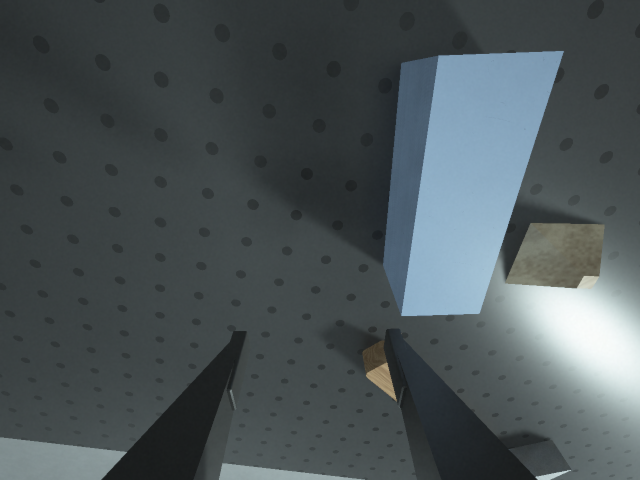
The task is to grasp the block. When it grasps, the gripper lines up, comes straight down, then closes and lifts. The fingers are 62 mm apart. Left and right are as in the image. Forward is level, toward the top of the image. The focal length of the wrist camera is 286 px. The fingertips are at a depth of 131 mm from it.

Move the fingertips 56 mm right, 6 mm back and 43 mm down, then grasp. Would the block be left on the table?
Yes.
